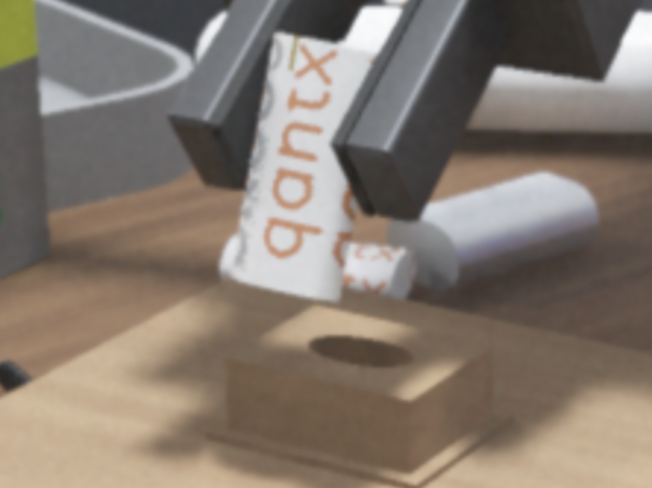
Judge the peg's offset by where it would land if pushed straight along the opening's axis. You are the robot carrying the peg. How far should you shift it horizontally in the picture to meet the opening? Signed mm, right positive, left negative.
+8.9 mm
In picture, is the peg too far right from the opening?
No
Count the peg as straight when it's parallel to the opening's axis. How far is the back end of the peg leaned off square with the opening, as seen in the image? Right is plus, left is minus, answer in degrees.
12°
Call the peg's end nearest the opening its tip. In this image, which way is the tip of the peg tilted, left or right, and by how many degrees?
Left, 12 degrees
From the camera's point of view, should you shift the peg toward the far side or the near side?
The far side
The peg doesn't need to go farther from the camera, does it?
Yes, it does.
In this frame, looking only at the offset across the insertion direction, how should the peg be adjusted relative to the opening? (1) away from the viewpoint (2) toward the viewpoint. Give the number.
1
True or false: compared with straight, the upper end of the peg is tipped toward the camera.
False
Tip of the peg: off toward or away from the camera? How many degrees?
Toward, 17°
